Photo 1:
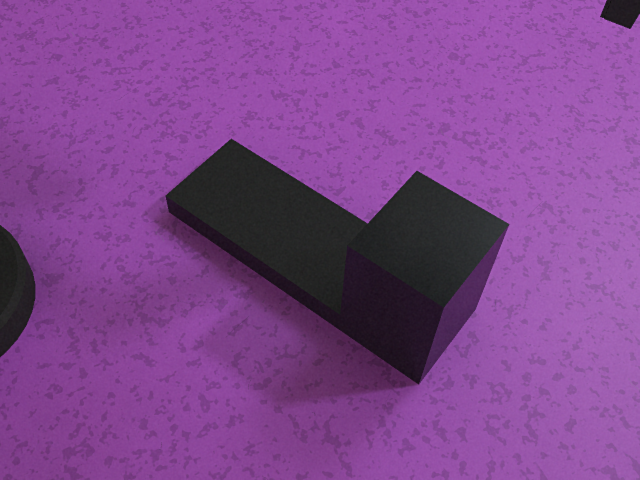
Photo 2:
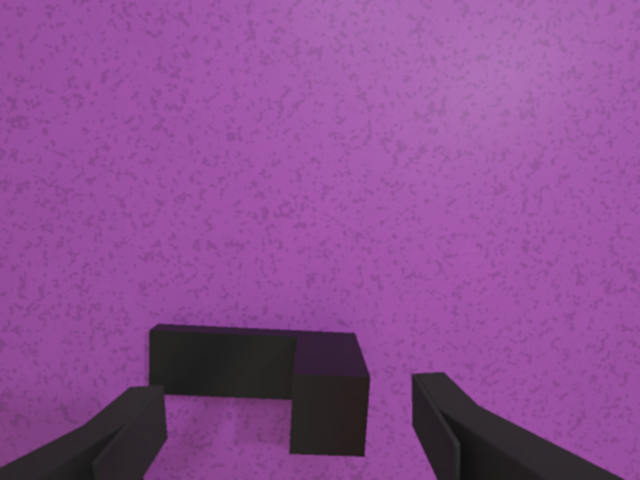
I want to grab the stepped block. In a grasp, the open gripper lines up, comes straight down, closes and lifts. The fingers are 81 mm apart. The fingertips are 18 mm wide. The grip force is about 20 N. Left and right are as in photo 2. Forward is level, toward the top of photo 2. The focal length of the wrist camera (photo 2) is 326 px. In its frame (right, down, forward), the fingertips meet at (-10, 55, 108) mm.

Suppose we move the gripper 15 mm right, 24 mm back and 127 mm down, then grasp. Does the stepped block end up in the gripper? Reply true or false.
false

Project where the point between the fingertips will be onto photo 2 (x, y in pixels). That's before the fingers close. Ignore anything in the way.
(323, 333)

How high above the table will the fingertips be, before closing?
35 mm

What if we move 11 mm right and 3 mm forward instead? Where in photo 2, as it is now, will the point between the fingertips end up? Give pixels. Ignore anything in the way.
(322, 397)
